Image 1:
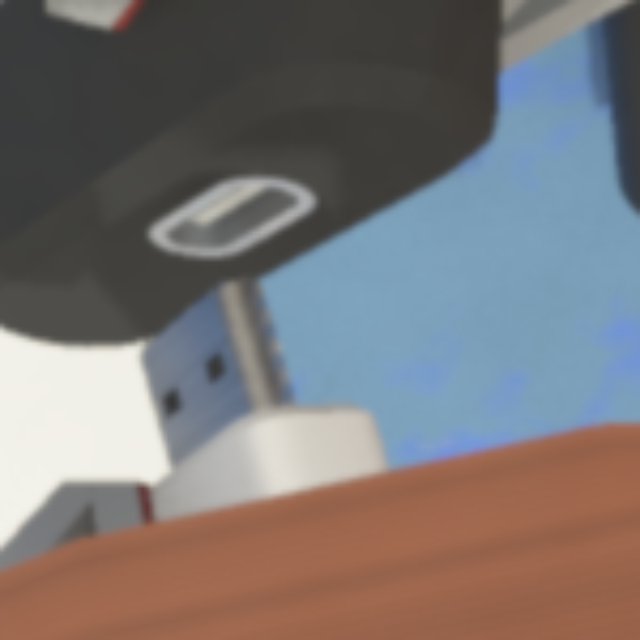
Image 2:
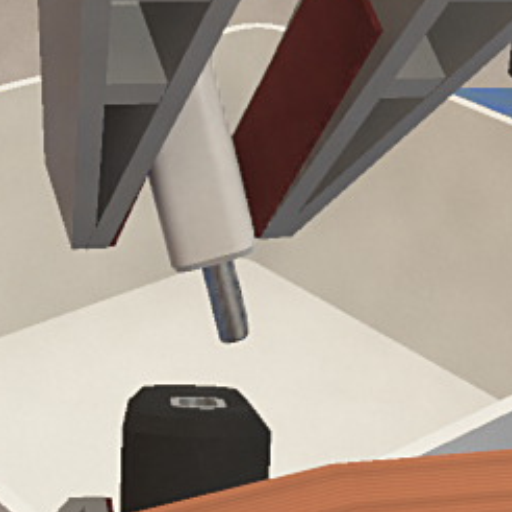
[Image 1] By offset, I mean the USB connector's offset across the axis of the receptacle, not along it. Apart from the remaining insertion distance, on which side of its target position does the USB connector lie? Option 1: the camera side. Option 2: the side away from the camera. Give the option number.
1
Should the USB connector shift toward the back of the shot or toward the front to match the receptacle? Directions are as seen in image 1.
Toward the back
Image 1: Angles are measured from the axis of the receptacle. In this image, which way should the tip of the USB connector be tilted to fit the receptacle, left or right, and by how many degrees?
Right, 19 degrees
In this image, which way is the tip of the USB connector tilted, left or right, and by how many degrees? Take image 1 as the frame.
Left, 19 degrees
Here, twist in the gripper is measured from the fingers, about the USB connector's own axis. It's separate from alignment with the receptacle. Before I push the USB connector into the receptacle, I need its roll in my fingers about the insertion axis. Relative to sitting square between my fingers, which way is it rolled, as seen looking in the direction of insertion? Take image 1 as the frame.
Clockwise
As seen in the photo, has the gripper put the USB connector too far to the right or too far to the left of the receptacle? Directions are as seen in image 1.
It has put it too far to the left.
